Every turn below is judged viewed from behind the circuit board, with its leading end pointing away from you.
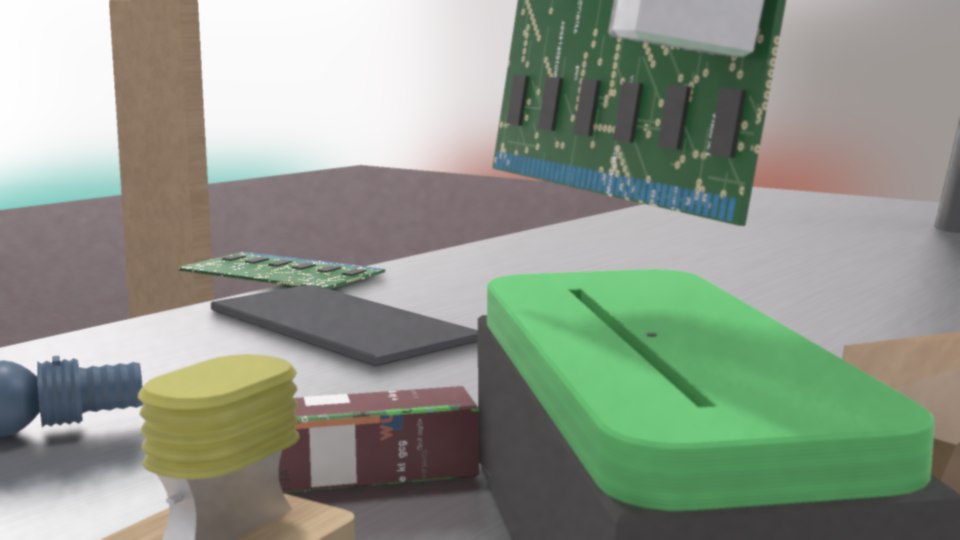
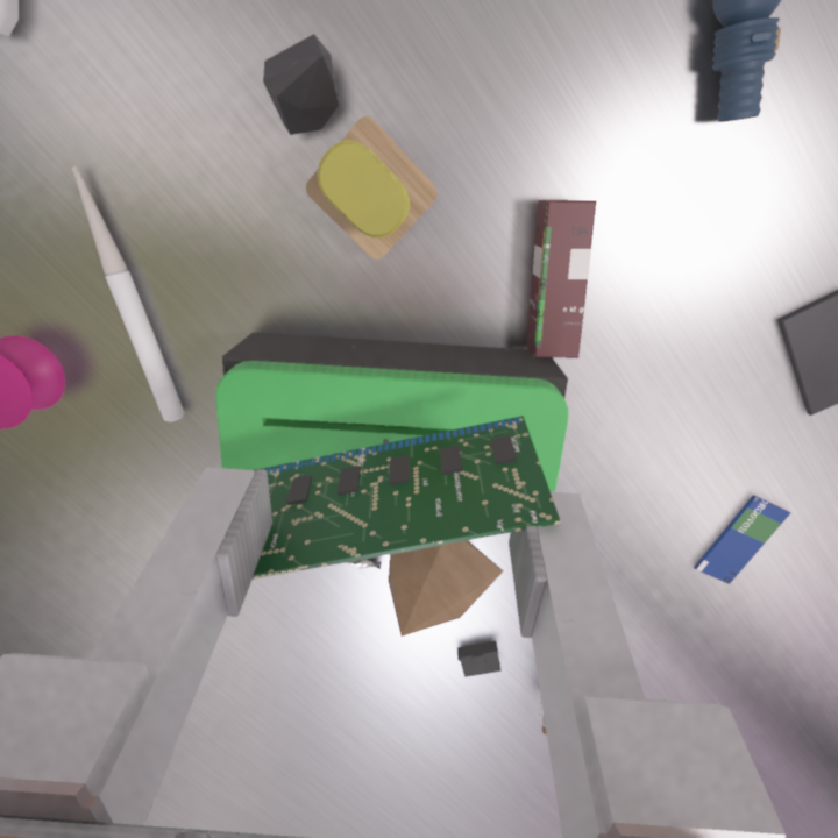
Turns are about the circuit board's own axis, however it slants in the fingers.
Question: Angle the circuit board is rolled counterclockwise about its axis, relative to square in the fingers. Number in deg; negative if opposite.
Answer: +16
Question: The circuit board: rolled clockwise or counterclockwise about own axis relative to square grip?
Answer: Counterclockwise
